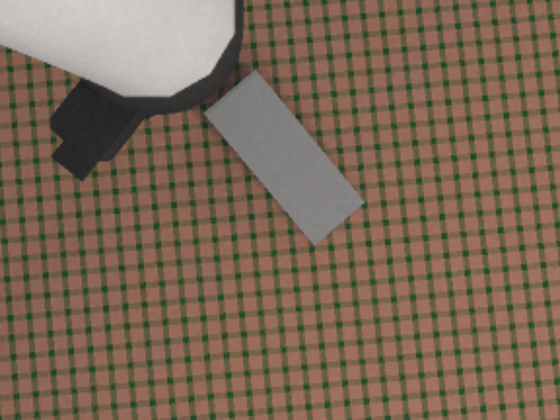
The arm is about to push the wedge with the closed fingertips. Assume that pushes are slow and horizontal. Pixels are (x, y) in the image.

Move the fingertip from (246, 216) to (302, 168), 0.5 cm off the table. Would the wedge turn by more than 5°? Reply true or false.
true
